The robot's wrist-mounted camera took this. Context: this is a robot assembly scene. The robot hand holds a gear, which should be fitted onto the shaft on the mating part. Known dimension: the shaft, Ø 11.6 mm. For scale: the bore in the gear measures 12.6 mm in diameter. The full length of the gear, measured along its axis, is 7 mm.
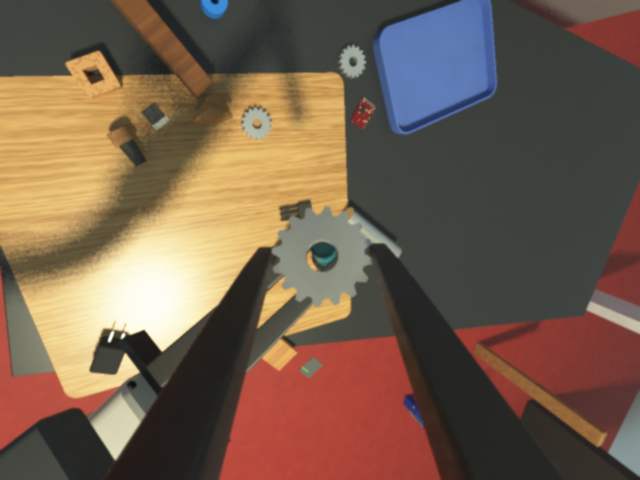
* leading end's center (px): [322, 256]
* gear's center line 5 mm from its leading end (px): [322, 256]
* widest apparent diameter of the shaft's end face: 20 px
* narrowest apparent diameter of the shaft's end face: 20 px
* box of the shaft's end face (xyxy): [312, 234, 332, 254]
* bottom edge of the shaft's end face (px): [322, 254]
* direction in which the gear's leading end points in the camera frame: [0.01, 0.11, 0.99]
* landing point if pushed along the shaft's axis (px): [322, 257]
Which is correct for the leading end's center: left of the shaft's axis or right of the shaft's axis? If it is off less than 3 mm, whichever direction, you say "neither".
neither
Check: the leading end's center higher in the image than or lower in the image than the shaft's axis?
lower
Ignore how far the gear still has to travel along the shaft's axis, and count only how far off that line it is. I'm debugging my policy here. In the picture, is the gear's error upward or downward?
Downward
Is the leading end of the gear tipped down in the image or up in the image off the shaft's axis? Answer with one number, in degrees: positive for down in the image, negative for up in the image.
-1
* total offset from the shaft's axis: 5.6 mm
